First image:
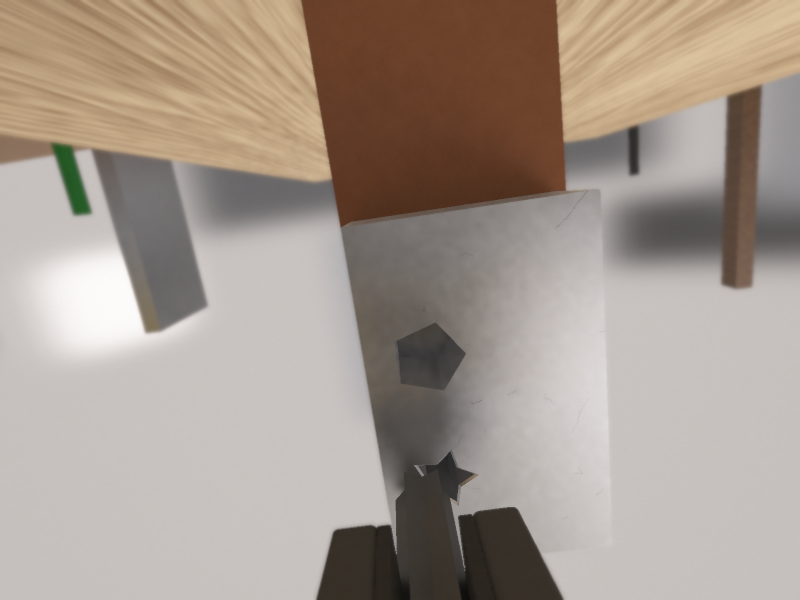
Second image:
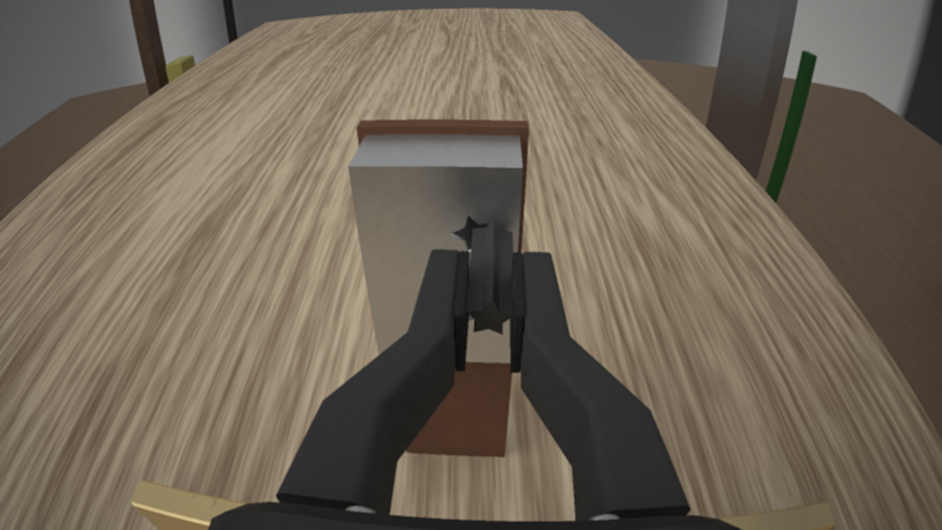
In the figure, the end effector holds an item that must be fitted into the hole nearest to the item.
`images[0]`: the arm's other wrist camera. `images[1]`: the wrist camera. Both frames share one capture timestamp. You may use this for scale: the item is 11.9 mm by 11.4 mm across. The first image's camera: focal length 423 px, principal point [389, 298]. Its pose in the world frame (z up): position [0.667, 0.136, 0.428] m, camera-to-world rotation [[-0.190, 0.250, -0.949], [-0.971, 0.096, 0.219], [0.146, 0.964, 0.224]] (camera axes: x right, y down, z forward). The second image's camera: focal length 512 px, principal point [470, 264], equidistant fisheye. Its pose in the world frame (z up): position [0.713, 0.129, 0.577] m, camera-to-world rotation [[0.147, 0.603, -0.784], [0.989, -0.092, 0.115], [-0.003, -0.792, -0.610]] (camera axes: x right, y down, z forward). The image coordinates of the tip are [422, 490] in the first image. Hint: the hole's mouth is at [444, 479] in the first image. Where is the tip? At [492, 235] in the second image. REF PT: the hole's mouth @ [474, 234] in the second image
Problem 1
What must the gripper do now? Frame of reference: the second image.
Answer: Twist the item 22 deg counterclockwise, as seen from its tail end. Shift the item 5.2 mm left and 1.0 mm away from the camera. Then slide it straight in.
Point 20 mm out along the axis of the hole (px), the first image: [458, 552]
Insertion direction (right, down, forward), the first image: [0.00, -0.23, 0.97]
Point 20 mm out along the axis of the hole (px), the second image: [471, 276]
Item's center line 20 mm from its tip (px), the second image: [491, 278]
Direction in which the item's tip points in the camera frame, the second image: [0.05, -0.61, 0.79]
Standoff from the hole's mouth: 1.7 mm
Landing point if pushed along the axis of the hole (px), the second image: [492, 232]
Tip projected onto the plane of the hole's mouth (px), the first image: [421, 485]
